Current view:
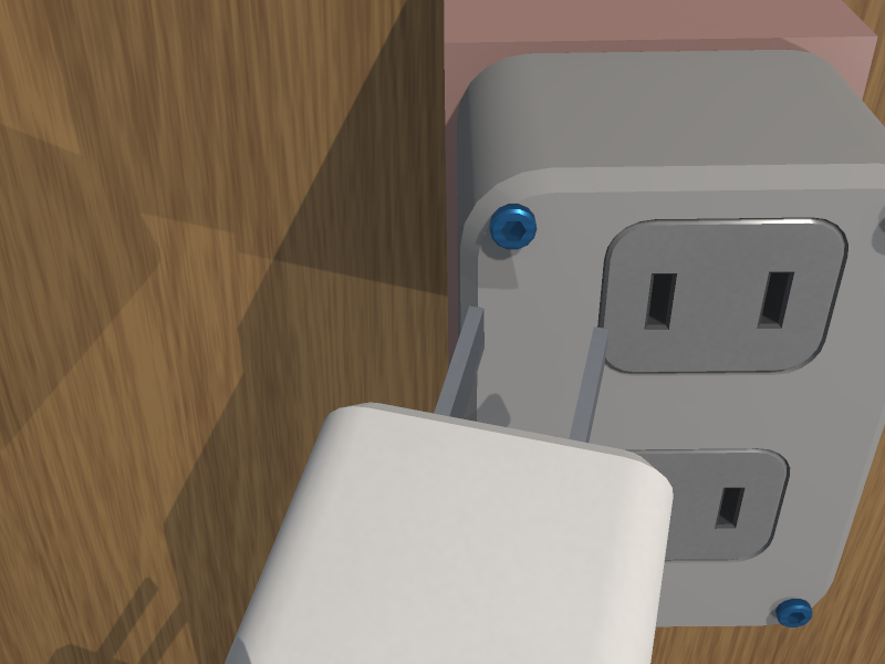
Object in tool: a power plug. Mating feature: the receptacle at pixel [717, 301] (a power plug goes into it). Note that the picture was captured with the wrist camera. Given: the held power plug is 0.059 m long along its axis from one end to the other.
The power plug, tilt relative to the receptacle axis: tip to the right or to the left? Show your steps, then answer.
Tip at (538, 334)
30 mm back along its center line: (467, 600)
If it were straight, that would be at (567, 560)
The difference has a component of 115.4 px to the left
At about 12.1 px/mm, that's 115.4 / 12.1 = 9.5 mm
Its back end leans asin(9.5 / 30) = 18° that way, so its tip points to the right
Answer: right

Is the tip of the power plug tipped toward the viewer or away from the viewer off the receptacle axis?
toward

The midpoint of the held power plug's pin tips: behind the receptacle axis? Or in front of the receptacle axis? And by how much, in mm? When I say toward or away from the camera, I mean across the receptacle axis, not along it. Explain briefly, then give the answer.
Tip at (538, 334), receptacle at (717, 301)
Gap along the axis ≈ 8.6 mm
Pushed straight in, it lands at (531, 288)
Its miss has a component of 59.8 px toward the viewer
Scale that way ≈ 7.4 px/mm
Offset = 59.8 / 7.4 = 8.1 mm
Answer: 8.1 mm in front

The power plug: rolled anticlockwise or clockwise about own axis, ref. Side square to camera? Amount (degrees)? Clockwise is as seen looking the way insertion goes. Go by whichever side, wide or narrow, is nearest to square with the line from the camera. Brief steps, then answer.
Across its tip, its midline runs from (471, 323) to (607, 346)
Square to the camera, that would run from (471, 317) to (605, 352)
So it's rolled about 8° anticlockwise
Answer: 8° anticlockwise

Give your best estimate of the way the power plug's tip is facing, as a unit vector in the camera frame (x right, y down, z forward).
[0.26, -0.74, 0.62]

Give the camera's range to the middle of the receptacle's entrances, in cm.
11.5 cm
